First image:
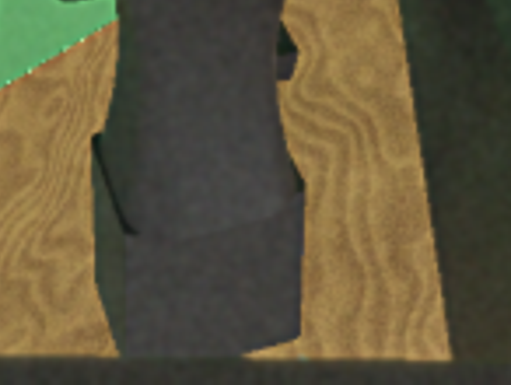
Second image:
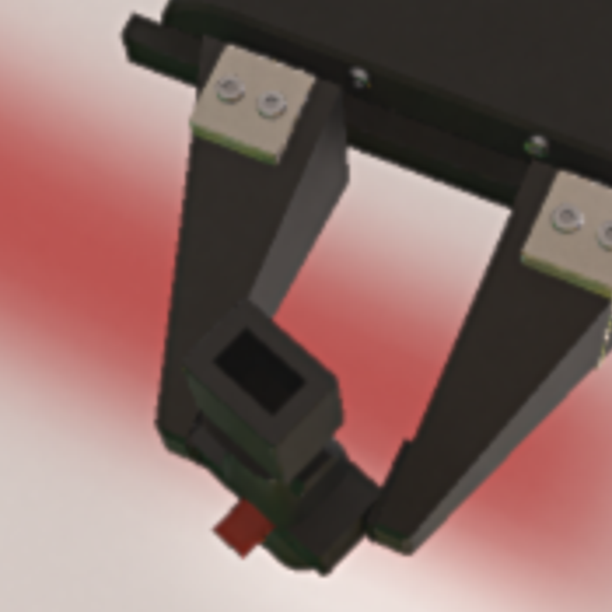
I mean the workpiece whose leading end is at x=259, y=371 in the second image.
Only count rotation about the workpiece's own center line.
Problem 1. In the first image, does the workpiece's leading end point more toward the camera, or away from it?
away
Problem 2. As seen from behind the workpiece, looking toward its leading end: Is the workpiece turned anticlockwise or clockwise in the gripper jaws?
anticlockwise
